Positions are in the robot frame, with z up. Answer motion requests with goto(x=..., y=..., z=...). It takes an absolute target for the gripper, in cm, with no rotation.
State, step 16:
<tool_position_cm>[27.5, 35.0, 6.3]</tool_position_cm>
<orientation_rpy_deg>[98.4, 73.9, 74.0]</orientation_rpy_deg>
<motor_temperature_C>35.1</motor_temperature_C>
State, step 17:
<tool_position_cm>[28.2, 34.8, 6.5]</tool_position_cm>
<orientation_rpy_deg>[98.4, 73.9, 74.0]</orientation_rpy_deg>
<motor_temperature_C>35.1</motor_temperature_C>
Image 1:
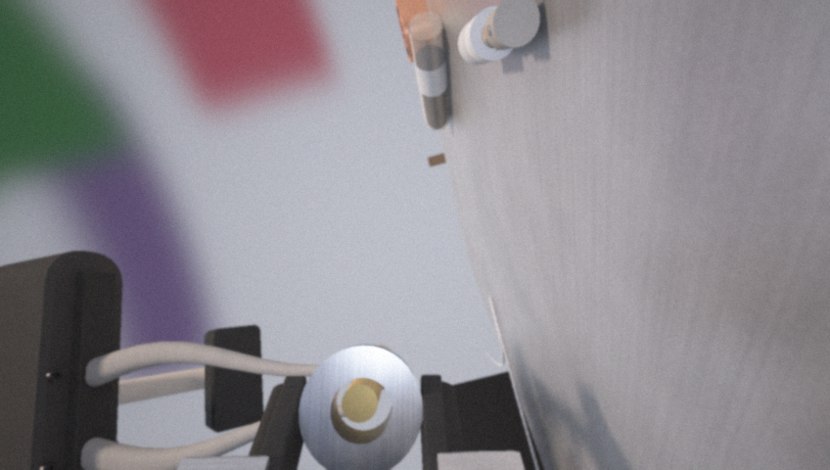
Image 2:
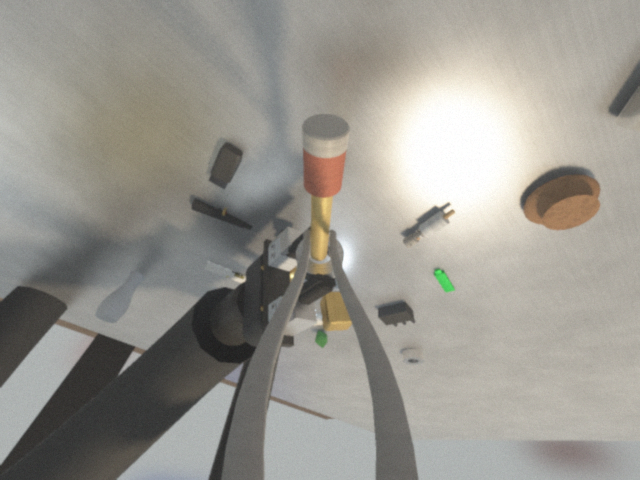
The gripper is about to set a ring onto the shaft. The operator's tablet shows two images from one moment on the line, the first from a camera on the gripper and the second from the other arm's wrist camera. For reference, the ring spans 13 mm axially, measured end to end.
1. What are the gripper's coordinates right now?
[28.2, 34.8, 6.5]
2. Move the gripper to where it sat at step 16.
goto(x=27.5, y=35.0, z=6.3)
